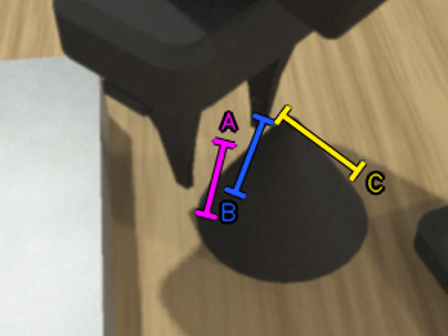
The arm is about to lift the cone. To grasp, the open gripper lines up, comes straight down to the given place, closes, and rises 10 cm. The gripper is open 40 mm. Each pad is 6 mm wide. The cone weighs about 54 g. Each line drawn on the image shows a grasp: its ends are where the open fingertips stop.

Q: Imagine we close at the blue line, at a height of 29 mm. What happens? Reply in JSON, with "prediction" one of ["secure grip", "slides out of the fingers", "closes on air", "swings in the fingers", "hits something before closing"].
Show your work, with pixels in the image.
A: Open fingertips: [235, 192] and [263, 119]
Way in: clear.
The fingers overlap it by 7 mm from their tips.
They meet a corner or a slope.
That's too steep for friction to hold.
Answer: {"prediction": "slides out of the fingers"}
